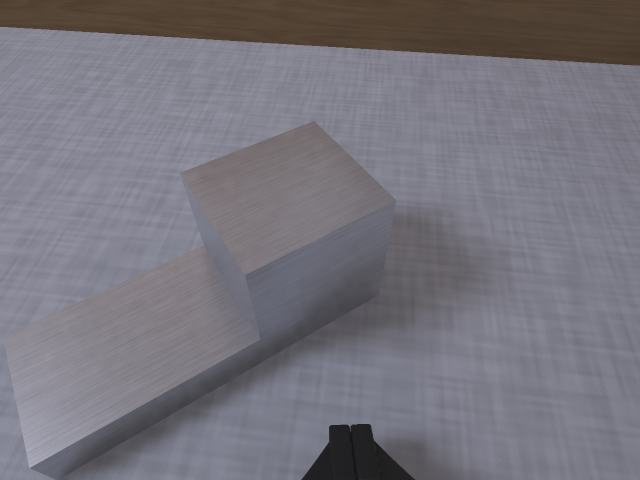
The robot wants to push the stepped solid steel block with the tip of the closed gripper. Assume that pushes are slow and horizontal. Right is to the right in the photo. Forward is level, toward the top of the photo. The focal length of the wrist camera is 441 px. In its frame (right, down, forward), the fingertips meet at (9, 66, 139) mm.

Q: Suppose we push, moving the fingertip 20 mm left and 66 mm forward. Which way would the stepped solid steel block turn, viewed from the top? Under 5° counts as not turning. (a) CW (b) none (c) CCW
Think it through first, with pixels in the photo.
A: The push goes from (349, 450) to (295, 277).
In the photo, it goes mostly up.
The center of mass is at (245, 272). Projected to the push's height, it's at (248, 286).
The push's line passes right of the center of mass.
Pushing up, right of the center of mass, turns it counterclockwise.
Answer: c
